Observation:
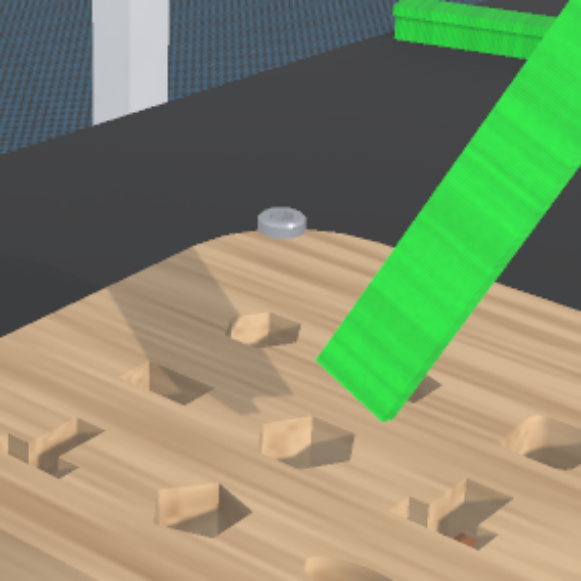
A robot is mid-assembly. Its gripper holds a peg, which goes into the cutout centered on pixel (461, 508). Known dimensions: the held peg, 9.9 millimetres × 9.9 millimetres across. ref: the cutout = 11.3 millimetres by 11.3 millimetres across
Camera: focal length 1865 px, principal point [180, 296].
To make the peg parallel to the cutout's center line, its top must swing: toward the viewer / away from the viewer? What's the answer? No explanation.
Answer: Toward
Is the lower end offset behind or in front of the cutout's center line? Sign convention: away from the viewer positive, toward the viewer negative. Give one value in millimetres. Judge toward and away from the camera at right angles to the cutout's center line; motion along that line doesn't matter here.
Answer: 2.7
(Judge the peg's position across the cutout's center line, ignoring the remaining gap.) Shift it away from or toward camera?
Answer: Toward
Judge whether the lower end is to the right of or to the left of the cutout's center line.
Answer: Left
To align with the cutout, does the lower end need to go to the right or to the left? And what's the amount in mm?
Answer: 10.8 mm right
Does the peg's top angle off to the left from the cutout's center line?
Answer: No
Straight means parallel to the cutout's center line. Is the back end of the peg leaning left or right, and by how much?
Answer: Right, 30°
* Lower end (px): [369, 388]
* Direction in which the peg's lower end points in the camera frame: [-0.52, 0.78, 0.35]
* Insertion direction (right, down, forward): [-0.02, 0.90, 0.44]
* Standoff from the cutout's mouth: 12.2 mm
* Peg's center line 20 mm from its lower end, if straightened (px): [381, 215]
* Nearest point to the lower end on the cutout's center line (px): [471, 409]
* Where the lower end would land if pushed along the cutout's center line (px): [363, 486]
